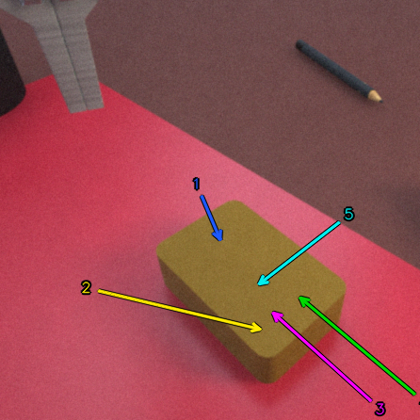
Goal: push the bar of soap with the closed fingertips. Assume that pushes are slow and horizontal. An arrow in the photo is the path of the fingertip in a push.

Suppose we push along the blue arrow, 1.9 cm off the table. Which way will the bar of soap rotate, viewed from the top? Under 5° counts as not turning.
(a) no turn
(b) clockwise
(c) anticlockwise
a
